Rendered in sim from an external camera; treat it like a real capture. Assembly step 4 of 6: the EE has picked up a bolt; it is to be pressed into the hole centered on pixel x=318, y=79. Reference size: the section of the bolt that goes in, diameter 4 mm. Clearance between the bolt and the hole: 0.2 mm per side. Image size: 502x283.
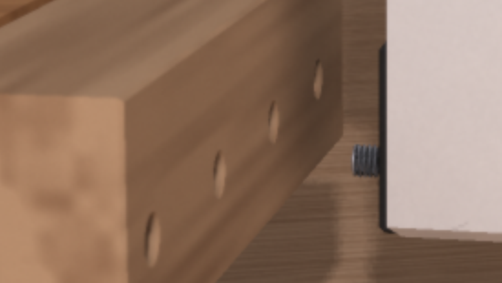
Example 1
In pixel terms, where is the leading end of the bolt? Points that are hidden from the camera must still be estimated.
(354, 160)
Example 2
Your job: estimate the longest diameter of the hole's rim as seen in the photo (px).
37
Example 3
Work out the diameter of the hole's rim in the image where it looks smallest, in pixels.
7
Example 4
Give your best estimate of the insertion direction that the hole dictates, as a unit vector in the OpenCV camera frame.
[-0.98, -0.03, 0.19]
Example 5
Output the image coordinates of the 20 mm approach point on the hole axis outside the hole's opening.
(488, 85)
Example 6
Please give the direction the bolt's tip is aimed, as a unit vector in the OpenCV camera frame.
[-0.98, -0.03, 0.19]
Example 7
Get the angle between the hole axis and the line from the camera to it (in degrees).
79
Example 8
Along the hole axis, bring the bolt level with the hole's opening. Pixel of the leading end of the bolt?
(317, 159)
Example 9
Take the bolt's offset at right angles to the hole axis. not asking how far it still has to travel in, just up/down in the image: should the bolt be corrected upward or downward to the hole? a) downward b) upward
b
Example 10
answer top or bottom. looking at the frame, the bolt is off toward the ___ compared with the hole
bottom
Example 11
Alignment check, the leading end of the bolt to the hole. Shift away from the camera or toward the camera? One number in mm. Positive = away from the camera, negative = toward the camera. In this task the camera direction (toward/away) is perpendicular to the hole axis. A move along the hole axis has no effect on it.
-1.5
